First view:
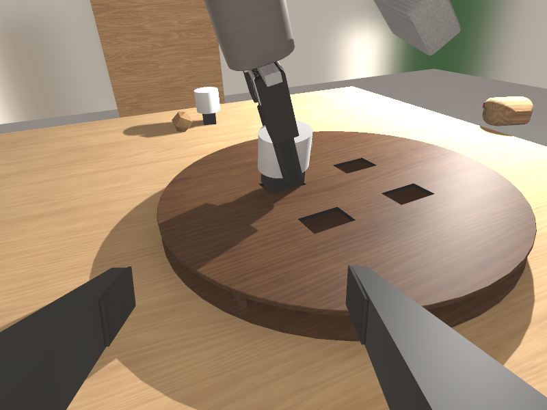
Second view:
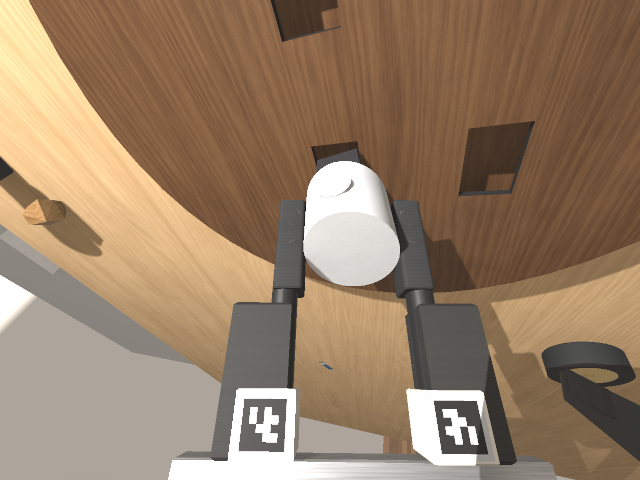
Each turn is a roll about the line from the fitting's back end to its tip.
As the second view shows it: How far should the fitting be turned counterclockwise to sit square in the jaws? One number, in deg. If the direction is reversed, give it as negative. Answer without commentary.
-18.7
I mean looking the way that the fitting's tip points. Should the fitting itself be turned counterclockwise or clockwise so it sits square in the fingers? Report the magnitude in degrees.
18.7° clockwise
